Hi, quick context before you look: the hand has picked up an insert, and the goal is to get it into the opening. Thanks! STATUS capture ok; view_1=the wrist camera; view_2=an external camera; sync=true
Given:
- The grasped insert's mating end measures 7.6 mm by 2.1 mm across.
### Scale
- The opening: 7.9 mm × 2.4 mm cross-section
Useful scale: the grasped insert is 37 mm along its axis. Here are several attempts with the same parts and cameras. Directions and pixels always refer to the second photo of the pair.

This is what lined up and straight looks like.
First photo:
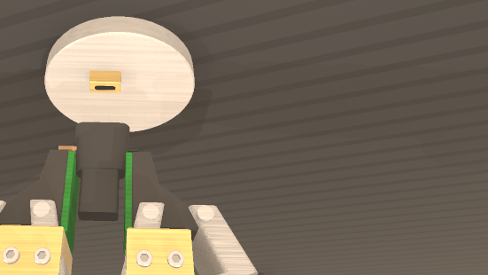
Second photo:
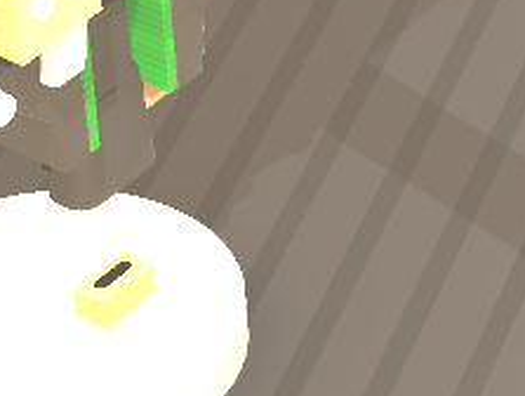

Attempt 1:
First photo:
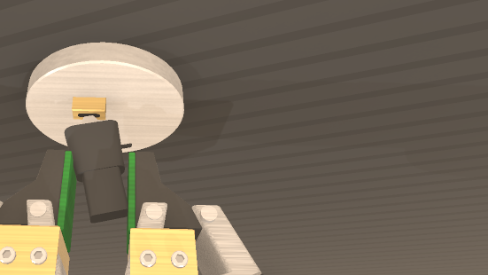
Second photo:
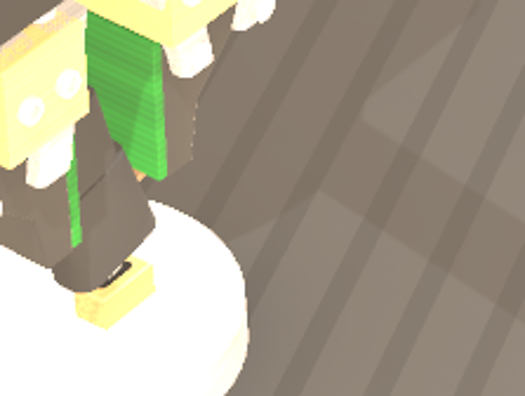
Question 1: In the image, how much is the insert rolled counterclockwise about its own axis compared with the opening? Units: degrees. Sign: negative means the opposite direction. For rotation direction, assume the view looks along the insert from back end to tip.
-2
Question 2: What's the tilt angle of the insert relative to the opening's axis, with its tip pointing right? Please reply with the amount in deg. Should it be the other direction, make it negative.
+9
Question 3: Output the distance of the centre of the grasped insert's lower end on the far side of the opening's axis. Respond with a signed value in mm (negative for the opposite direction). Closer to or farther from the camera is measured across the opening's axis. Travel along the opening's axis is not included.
+0.1
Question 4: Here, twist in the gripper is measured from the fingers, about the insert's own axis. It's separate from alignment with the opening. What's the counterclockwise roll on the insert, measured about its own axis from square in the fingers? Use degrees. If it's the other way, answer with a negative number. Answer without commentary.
-2
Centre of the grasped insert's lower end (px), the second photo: (113,271)
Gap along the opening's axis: 0.6 mm

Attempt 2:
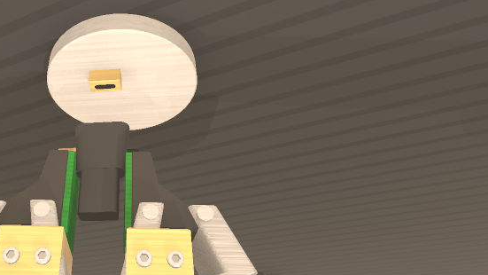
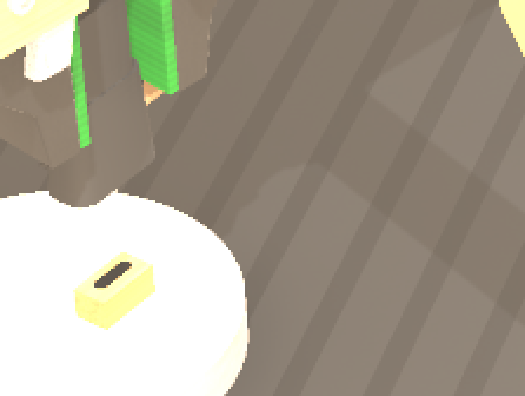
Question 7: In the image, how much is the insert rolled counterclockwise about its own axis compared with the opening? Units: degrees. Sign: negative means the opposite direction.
0
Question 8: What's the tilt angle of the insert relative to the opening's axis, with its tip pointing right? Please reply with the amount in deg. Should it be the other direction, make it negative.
0
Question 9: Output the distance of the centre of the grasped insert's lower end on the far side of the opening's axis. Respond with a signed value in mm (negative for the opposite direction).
0.0
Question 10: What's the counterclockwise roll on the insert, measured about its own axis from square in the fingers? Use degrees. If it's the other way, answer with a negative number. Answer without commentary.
+7
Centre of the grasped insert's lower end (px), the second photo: (105,202)
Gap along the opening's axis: 14.0 mm

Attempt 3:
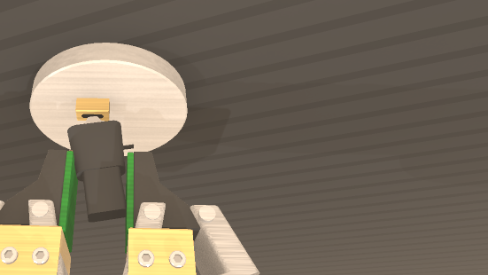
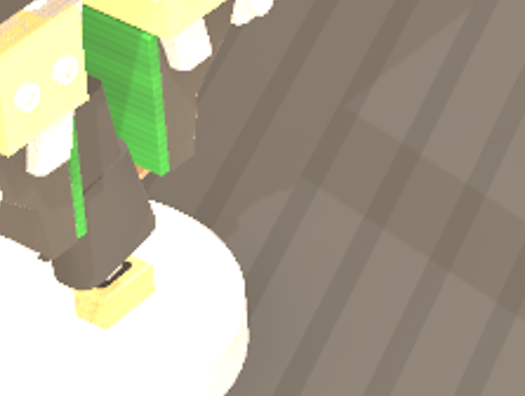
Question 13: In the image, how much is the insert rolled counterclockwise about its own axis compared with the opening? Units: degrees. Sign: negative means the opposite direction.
-1
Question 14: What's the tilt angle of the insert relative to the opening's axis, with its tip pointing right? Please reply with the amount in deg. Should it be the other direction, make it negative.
+7
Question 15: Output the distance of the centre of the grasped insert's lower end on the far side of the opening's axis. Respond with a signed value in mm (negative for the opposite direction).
0.0
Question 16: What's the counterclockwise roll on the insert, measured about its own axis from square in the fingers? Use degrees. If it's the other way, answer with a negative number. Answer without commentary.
0
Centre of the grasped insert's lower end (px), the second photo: (112,272)
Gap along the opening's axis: 0.5 mm

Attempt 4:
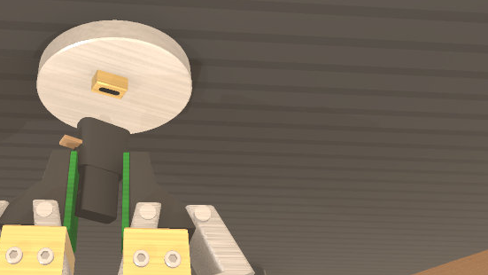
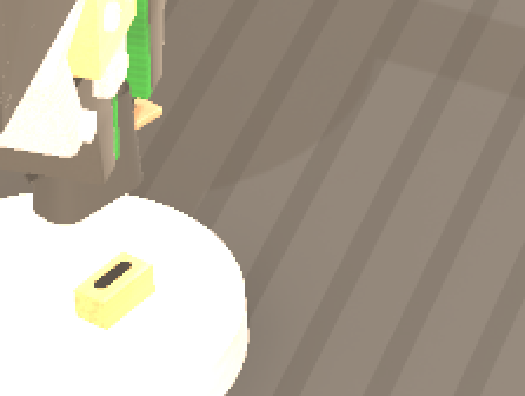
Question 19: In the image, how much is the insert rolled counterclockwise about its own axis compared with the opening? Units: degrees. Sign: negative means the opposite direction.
-4
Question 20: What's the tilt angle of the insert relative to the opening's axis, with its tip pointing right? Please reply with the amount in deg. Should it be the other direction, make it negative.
-2
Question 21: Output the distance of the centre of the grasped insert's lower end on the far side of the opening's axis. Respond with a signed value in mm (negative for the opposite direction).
+2.5
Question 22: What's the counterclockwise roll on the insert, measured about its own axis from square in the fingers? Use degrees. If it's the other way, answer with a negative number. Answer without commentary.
-27
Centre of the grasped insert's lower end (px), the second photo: (89,223)
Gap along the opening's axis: 8.4 mm

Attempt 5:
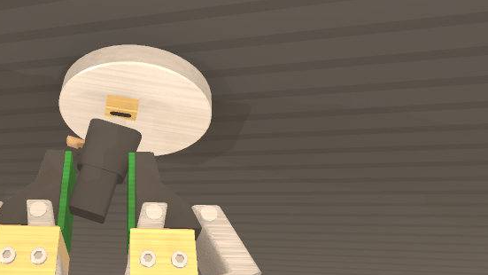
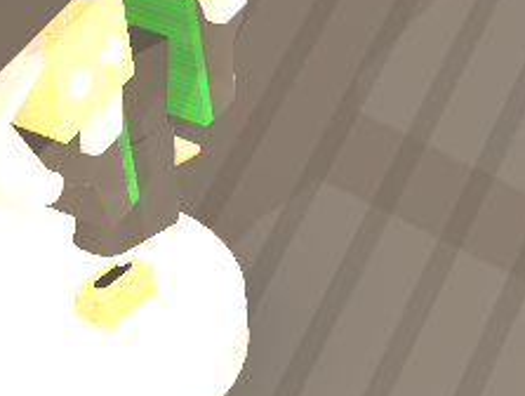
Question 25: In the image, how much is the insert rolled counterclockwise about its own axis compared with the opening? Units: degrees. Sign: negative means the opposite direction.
0
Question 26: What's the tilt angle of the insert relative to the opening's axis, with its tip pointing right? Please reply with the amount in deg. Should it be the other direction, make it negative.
-6
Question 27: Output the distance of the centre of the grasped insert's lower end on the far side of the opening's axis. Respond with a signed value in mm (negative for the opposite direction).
-2.1
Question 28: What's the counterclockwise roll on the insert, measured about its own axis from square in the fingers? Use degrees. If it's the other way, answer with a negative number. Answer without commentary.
-5
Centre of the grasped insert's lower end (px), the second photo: (126,261)
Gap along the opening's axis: 4.0 mm
